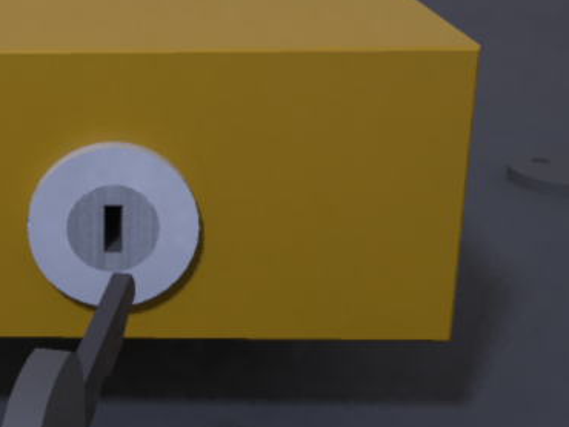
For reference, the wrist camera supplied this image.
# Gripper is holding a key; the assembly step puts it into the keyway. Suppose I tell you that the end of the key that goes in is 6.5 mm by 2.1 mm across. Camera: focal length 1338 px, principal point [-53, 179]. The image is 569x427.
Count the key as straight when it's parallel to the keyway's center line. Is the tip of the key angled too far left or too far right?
Too far right

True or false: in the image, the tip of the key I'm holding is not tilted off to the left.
True

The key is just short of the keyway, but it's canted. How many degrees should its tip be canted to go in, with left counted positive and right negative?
+12.5°

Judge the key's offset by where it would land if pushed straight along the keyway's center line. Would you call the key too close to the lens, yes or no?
Yes
